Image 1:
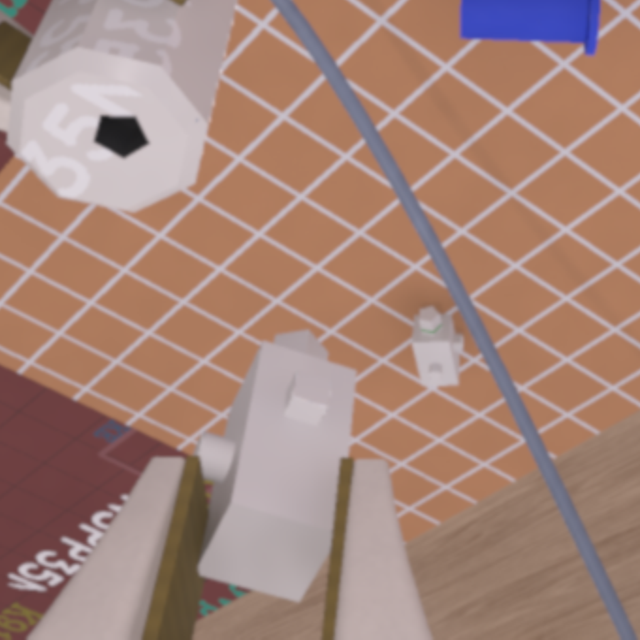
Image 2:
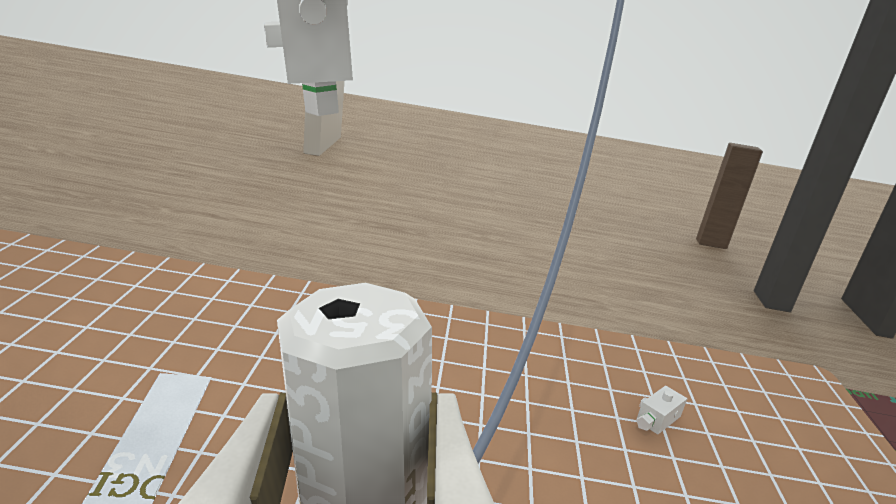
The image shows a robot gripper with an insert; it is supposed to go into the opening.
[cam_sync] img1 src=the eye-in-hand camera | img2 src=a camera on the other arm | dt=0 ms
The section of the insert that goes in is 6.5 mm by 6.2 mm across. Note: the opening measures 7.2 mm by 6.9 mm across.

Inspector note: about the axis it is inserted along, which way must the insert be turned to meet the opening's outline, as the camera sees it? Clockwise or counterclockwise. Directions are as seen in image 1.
clockwise
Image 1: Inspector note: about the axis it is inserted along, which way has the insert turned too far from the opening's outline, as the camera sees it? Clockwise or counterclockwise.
counterclockwise
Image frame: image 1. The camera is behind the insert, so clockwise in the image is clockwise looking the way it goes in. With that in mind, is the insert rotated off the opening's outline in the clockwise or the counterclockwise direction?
It's rotated off in the counterclockwise direction.
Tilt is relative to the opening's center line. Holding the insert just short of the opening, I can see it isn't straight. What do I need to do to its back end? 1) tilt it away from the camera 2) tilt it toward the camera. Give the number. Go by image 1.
1
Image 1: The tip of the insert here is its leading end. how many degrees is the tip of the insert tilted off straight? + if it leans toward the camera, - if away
-2°
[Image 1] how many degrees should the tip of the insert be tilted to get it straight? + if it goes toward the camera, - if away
+2°
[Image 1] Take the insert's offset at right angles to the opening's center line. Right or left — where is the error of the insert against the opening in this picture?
Right
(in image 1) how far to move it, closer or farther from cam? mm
closer, 4 mm
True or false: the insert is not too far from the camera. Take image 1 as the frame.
False
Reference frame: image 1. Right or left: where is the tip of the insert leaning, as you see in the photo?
right
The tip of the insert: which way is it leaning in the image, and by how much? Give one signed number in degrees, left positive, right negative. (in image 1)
-3°
